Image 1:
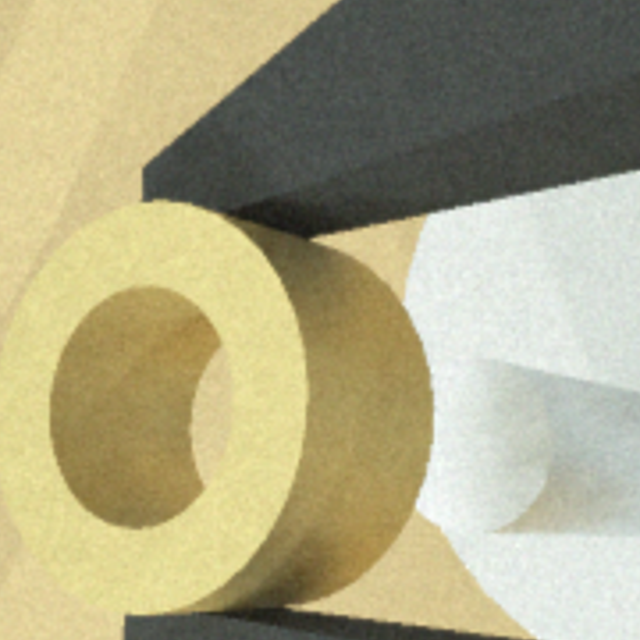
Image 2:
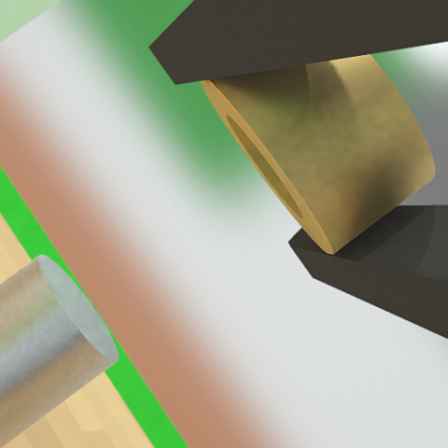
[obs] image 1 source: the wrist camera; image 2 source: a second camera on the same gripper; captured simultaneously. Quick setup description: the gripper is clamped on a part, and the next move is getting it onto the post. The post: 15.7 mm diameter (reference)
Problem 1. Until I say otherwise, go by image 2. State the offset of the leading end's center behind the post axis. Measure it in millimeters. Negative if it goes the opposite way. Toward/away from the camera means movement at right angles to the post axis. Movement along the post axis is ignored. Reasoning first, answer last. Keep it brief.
Image 2: leading end at [264, 166], post at [79, 307]
Image 1: leading end at [275, 423], post at [471, 445]
Let g be the gap along the axis, d the offset away from image 2's camera, and s the offset downward in image 2
s ≈ -0.4 mm
In image 2 it looks 27.8 mm out along the axis: 0.98 g + 0.19 d = 27.8
In image 1 it looks 14.4 mm out along the axis: 0.47 g + 0.86 d - 0.19 s = 14.4
Solving: g = 28.1 mm, d = 1.3 mm
Answer: +1.3
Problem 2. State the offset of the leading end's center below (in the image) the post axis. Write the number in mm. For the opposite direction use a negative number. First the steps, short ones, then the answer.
Leading end at [264, 166], post at [79, 307]
Gap along the axis ≈ 28.0 mm
Pushed straight on, it lands at [78, 303]
Its miss has a component of 3.4 px toward the top of the picture
Scale that way ≈ 8.3 px/mm
Offset = 3.4 / 8.3 = 0.4 mm
Answer: -0.4
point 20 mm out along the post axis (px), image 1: [348, 430]
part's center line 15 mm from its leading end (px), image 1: [143, 407]
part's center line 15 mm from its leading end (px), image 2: [360, 96]
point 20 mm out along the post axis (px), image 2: [214, 208]
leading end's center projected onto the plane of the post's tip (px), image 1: [457, 445]
